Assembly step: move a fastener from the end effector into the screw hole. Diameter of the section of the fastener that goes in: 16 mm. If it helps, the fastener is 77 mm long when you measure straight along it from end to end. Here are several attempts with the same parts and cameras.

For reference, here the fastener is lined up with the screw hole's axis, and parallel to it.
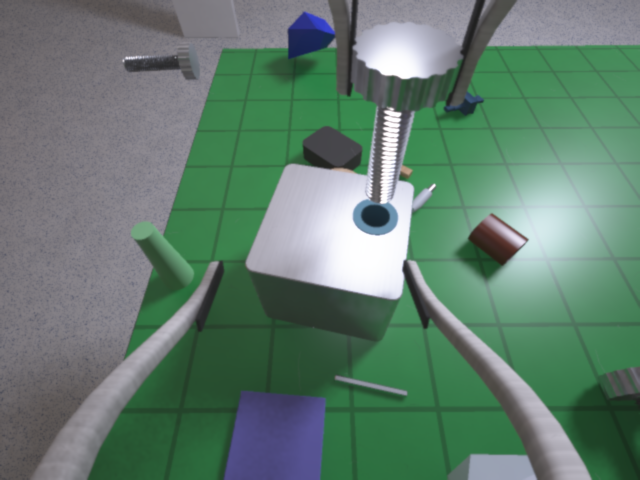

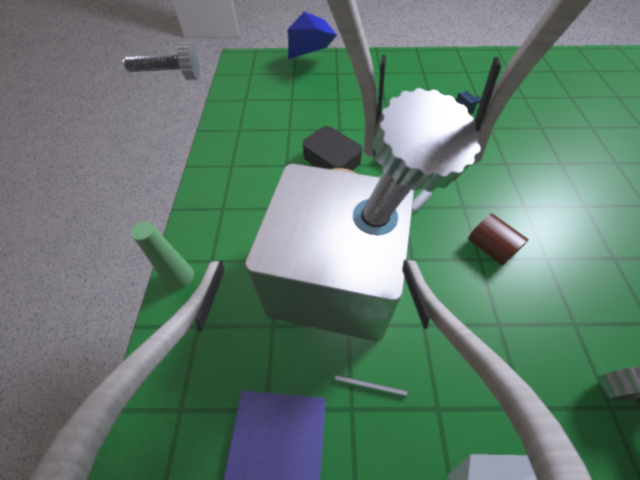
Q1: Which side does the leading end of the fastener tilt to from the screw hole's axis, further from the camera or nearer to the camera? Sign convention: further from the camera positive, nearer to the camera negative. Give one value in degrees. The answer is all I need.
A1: 12.3

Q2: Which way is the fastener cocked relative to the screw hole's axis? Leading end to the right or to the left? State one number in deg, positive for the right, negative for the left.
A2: -10.6

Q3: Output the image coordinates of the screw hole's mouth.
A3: (375, 215)

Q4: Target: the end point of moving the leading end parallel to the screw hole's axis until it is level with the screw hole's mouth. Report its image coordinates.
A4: (375, 216)

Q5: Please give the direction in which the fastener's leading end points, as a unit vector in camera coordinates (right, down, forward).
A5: [-0.12, 0.33, 0.93]

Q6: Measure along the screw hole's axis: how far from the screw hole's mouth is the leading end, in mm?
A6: 2.7 mm

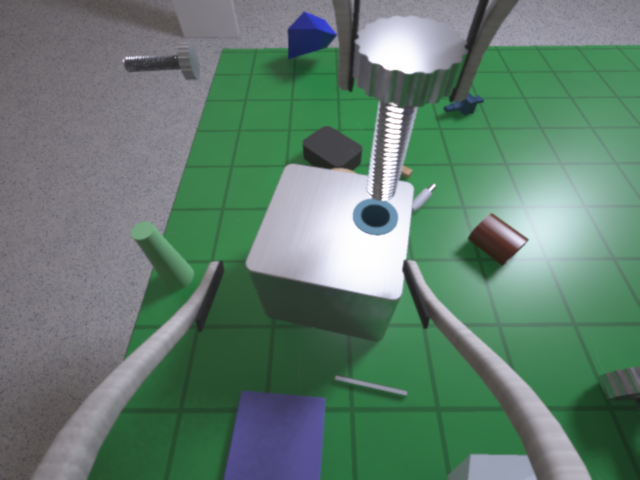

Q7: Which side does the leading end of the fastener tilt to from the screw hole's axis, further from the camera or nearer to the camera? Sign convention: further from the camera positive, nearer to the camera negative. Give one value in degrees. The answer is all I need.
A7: 0.5

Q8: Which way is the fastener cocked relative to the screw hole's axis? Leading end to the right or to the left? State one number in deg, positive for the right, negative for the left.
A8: -0.3

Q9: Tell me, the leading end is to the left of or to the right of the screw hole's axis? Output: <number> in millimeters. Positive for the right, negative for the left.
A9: 0.4

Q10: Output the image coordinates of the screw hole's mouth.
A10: (375, 215)

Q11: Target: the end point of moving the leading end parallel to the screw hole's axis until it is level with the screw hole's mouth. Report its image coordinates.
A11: (376, 215)

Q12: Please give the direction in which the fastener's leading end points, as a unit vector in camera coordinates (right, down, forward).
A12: [0.00, 0.55, 0.83]

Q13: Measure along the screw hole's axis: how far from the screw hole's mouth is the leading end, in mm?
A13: 22.1 mm

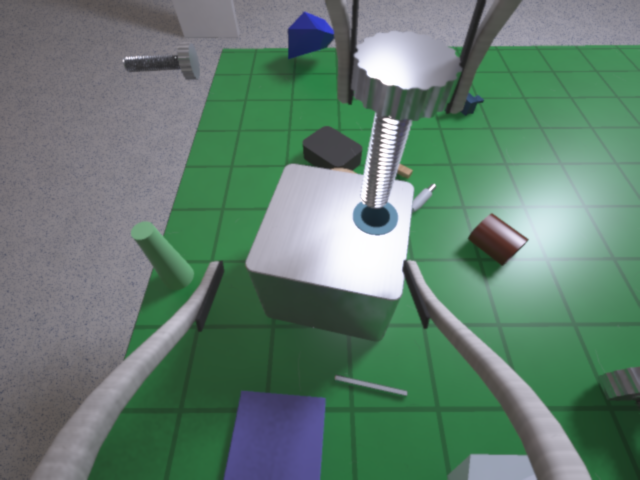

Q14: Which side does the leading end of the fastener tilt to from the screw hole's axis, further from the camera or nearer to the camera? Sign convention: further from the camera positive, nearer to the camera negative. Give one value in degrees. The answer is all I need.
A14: 0.0

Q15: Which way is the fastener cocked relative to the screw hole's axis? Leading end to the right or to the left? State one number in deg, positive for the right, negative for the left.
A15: -2.5

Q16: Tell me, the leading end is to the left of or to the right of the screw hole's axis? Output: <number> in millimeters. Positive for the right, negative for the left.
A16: -2.5

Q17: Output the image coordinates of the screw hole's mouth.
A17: (375, 215)

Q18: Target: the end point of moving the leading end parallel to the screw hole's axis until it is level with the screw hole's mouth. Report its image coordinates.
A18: (370, 216)

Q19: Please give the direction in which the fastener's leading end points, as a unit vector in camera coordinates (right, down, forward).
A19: [-0.04, 0.55, 0.83]

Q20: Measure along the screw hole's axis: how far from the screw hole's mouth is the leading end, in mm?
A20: 16.9 mm

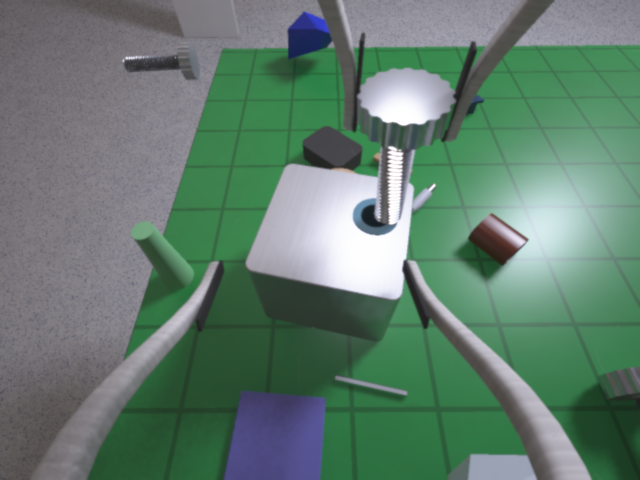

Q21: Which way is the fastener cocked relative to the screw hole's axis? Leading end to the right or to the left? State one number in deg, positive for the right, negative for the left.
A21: 3.2

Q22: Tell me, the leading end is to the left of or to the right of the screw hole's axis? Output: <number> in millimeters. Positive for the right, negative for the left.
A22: 7.1

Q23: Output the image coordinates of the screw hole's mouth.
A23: (375, 215)

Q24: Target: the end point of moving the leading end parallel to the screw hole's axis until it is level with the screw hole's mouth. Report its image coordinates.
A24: (387, 215)

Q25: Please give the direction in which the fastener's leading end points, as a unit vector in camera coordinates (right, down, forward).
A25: [0.06, 0.57, 0.82]

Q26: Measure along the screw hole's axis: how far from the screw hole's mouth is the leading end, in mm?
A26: 1.4 mm

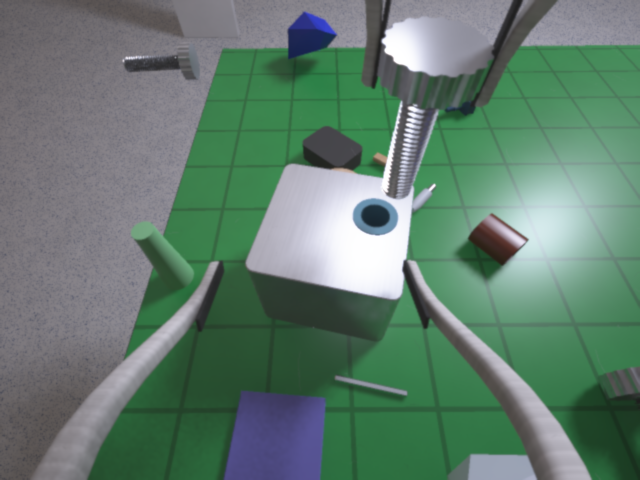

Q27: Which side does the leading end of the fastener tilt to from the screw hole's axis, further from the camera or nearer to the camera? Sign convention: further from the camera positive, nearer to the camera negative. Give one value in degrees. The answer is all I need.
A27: 1.6

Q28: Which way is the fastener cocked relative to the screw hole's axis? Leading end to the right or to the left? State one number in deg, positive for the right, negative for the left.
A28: -1.5

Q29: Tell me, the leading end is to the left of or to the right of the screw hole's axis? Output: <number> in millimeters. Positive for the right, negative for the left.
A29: 7.9

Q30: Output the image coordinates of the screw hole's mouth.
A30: (375, 215)

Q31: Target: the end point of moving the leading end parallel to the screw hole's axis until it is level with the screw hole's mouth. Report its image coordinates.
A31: (389, 213)

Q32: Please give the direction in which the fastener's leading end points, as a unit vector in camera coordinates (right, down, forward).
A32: [-0.01, 0.53, 0.85]

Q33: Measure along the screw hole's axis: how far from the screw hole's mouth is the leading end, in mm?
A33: 21.3 mm

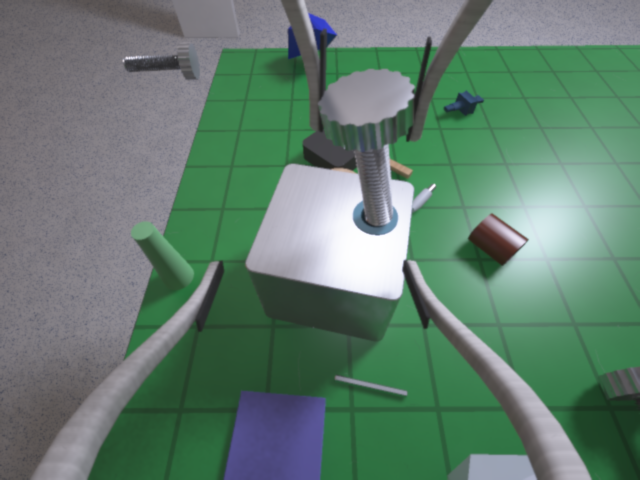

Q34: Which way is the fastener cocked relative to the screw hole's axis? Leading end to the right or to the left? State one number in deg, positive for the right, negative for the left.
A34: 11.4

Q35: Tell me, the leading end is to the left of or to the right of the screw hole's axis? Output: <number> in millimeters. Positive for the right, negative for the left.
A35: 2.2

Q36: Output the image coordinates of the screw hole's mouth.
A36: (375, 215)

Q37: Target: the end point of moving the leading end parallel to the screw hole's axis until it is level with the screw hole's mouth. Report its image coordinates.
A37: (378, 218)

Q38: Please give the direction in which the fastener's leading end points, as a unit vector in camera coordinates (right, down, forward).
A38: [0.20, 0.58, 0.79]

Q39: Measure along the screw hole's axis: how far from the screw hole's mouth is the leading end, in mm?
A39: 2.4 mm

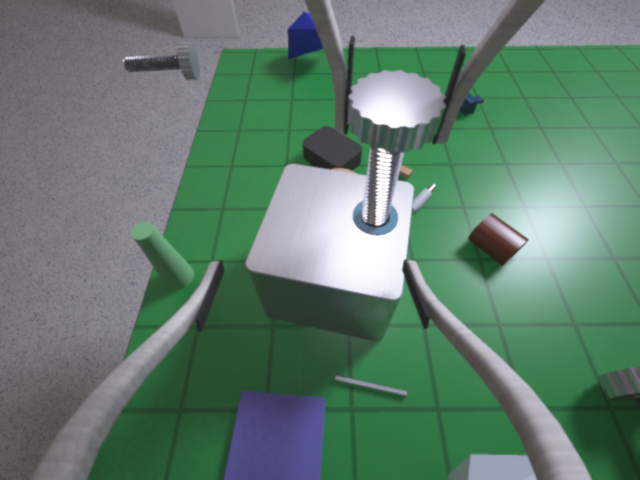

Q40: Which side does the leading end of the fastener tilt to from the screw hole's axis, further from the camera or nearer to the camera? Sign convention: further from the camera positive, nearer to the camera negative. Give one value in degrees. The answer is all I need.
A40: -0.2

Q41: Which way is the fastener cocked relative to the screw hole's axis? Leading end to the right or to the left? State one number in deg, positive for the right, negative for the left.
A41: 0.1

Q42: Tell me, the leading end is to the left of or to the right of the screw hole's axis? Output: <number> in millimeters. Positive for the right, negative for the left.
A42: -0.3

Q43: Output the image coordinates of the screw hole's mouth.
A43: (375, 215)

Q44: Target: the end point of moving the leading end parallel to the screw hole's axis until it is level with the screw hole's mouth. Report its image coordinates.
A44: (374, 215)

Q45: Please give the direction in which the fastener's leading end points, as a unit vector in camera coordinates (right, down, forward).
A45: [0.01, 0.56, 0.83]

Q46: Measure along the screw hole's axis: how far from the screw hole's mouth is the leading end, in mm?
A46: 0.4 mm
